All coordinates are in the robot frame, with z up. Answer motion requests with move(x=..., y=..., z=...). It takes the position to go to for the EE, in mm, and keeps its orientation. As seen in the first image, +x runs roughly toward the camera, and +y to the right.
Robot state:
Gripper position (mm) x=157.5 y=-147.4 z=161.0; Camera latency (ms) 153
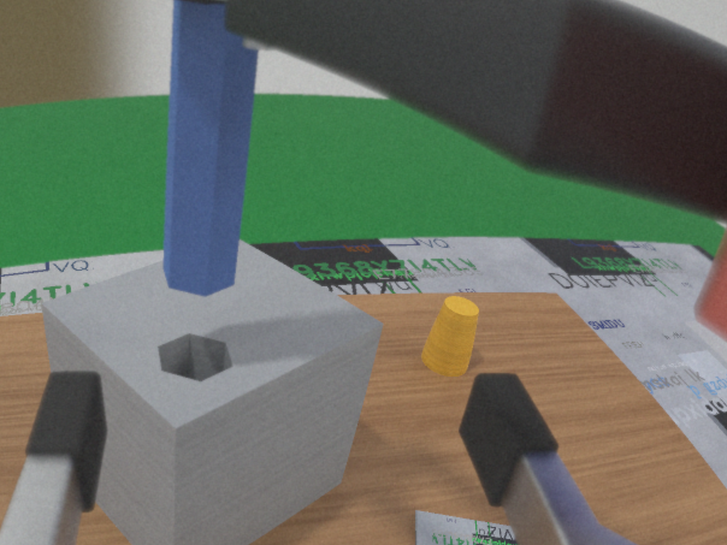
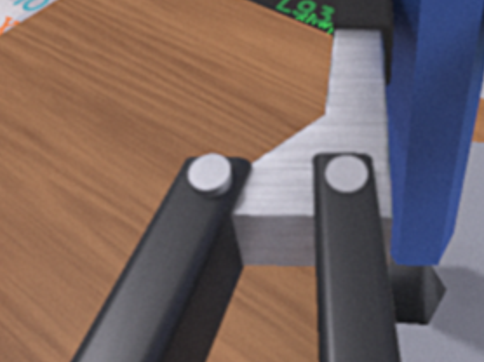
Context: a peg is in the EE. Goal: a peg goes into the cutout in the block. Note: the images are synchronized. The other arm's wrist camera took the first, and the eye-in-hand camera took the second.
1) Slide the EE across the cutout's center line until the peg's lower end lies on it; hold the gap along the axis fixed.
move(x=159.4, y=-147.5, z=161.0)
